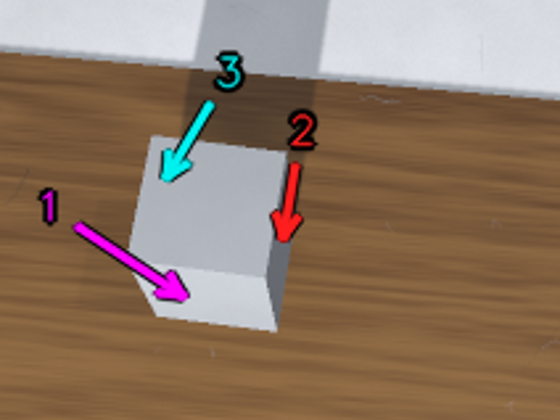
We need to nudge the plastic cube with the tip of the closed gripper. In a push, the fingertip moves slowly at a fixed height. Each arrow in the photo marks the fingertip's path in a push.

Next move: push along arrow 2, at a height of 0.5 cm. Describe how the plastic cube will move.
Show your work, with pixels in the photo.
The push goes from (295, 166) to (283, 237).
In the photo, it goes mostly down.
The center of mass is at (217, 239). Projected to the push's height, it's at (224, 261).
The push's line passes right of the center of mass.
Pushing down, right of the center of mass, turns it clockwise.
Answer: It slides, and turns clockwise by about 25° (seen from above).
